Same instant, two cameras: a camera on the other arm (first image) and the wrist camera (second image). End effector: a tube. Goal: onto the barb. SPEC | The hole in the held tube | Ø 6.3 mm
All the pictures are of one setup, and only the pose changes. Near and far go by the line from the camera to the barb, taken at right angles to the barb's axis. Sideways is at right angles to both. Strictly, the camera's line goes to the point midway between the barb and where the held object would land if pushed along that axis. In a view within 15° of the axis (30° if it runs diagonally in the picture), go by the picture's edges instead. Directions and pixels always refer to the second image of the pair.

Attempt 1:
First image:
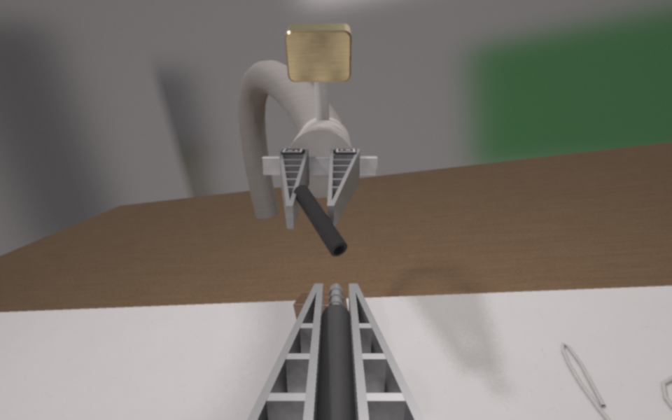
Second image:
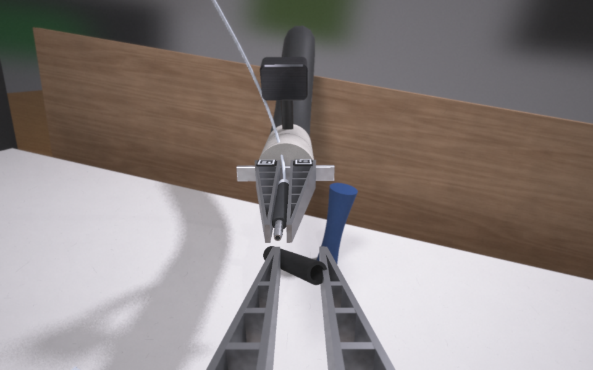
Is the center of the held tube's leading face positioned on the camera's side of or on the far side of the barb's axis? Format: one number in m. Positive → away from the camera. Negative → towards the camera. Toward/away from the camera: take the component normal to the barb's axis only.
-0.0047
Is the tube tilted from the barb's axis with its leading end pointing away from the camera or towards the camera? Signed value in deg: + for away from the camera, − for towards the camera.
+27
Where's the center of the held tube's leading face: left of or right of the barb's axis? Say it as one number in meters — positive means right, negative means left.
-0.0024
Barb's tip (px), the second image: (277, 237)
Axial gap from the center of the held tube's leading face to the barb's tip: 0.0263 m

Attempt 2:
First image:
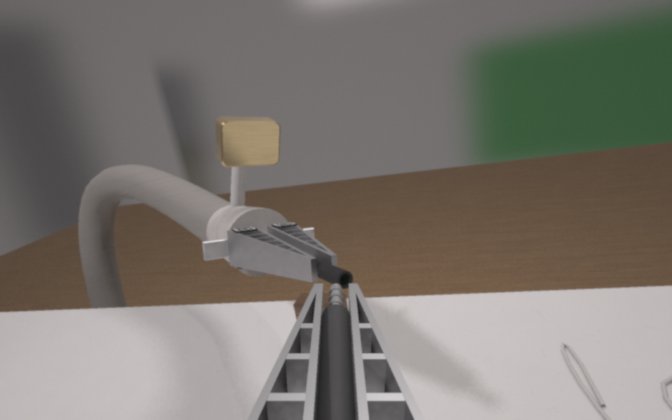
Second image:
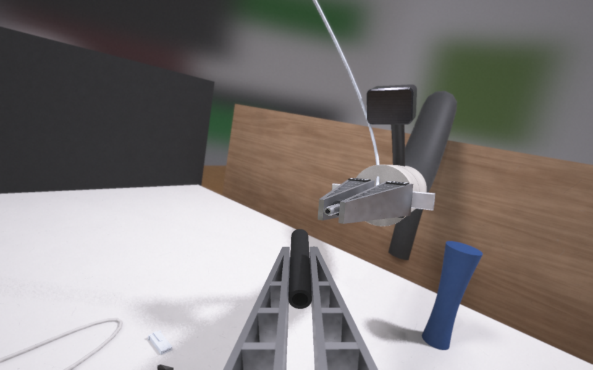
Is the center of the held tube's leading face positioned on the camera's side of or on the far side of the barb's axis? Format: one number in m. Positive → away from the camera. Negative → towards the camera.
+0.0091
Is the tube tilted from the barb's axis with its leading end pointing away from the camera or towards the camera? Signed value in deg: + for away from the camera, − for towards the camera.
+19
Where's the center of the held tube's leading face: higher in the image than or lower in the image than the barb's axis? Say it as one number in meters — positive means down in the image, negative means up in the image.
+0.0078
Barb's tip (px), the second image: (327, 211)
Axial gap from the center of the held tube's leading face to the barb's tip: 0.0252 m

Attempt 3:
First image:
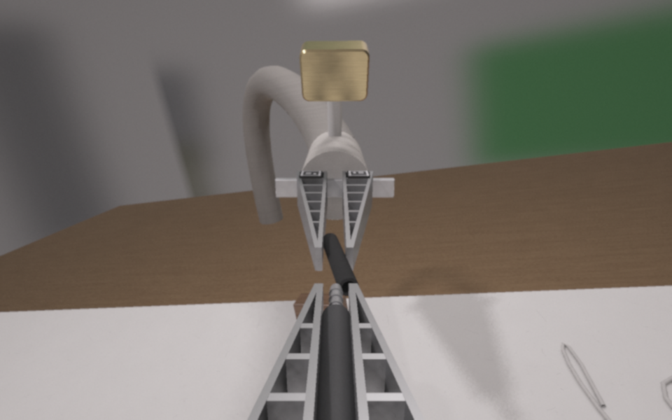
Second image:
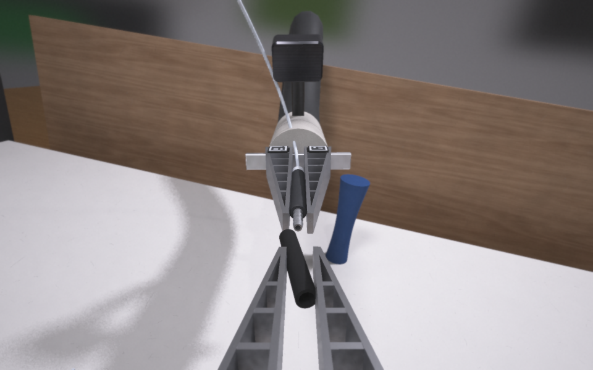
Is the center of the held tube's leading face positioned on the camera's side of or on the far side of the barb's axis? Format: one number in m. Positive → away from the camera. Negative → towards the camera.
+0.0028
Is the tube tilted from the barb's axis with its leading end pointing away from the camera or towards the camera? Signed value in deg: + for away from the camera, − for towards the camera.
+1
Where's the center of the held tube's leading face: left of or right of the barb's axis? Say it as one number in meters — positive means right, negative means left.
-0.0054
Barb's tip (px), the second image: (297, 227)
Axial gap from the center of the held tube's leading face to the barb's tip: 0.0049 m

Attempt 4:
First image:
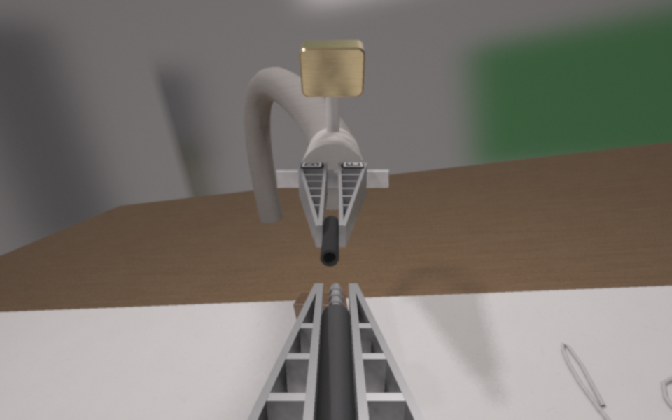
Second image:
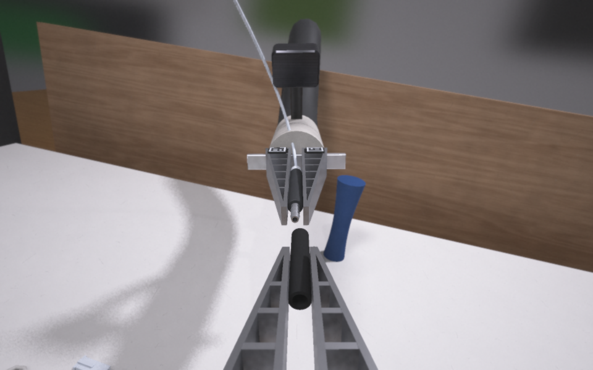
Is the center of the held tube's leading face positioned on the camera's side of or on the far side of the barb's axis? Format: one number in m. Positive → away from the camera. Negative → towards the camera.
-0.0022
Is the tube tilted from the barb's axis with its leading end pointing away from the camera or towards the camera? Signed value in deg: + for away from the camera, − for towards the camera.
-1
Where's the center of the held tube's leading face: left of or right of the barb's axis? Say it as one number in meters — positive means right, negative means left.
+0.0030
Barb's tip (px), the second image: (295, 219)
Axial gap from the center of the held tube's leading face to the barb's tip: 0.0231 m

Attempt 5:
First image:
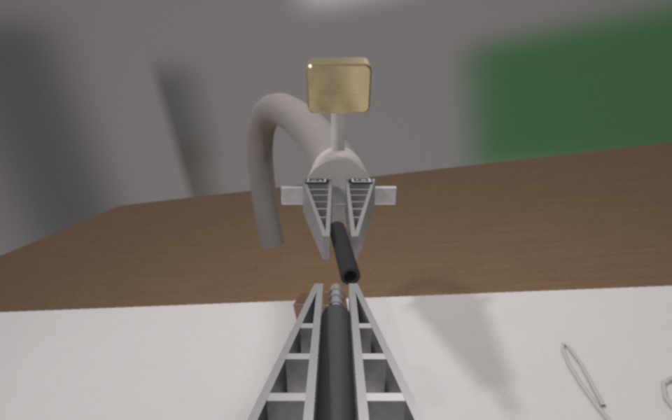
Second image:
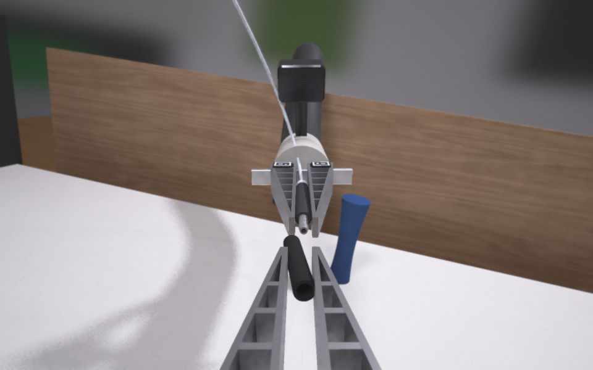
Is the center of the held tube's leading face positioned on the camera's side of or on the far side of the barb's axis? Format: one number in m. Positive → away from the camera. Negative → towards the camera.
+0.0016
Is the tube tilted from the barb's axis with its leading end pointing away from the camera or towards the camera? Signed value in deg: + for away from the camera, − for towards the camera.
+4
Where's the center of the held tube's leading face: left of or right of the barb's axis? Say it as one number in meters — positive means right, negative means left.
-0.0067
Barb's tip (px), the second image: (303, 230)
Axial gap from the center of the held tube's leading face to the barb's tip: 0.0121 m
